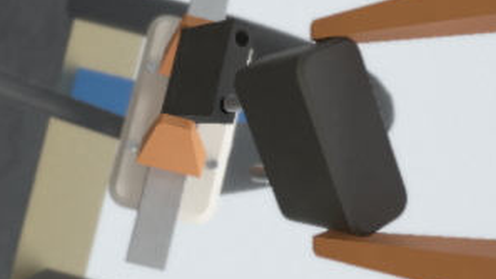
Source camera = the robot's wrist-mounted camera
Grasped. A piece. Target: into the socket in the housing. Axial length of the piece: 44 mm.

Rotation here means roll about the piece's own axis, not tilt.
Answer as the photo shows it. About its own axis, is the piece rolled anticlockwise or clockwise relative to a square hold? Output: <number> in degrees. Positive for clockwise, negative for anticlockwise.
-22

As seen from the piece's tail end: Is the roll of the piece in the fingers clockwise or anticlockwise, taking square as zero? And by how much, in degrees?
Anticlockwise, 22°

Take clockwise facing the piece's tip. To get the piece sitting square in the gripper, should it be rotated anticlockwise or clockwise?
Anticlockwise

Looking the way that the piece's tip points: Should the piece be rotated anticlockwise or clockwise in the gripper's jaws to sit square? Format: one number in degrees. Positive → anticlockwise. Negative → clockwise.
-22
